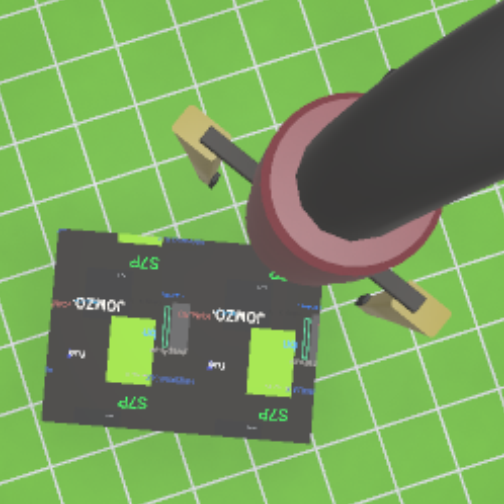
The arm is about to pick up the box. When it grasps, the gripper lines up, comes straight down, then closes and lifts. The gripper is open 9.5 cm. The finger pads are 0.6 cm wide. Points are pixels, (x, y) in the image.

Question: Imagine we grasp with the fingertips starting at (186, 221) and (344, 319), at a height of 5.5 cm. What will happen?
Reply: The fingers miss it, and close on air.
